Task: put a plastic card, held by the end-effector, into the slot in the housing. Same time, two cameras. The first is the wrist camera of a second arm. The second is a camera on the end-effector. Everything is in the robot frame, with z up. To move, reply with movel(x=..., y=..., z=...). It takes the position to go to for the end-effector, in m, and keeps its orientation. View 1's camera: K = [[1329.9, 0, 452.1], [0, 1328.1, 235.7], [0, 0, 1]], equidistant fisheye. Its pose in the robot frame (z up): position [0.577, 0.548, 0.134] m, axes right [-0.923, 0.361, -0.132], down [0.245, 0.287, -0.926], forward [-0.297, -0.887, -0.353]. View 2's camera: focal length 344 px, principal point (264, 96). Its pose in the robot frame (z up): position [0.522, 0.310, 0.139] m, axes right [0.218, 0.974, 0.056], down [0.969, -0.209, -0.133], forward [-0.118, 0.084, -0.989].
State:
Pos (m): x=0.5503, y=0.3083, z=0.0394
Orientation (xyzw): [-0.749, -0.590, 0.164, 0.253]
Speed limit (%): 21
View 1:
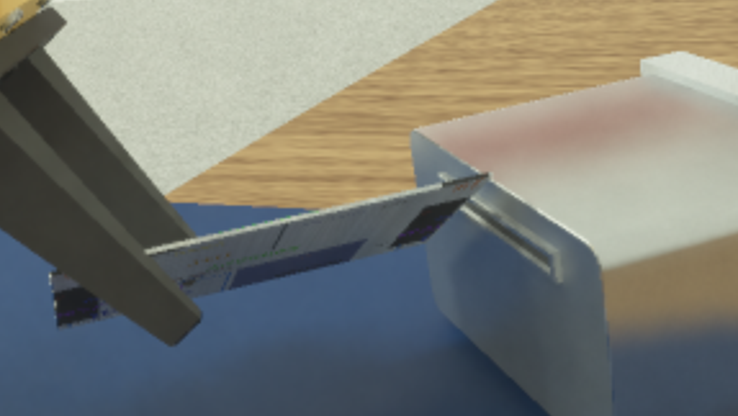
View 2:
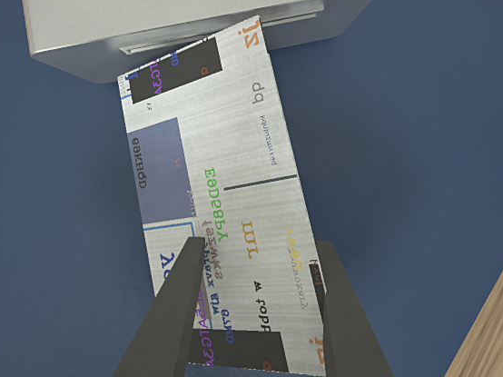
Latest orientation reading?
[-0.749, -0.590, 0.164, 0.253]
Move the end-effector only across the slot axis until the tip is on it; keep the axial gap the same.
movel(x=0.5503, y=0.3221, z=0.0400)
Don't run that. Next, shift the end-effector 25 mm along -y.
movel(x=0.5503, y=0.2833, z=0.0394)
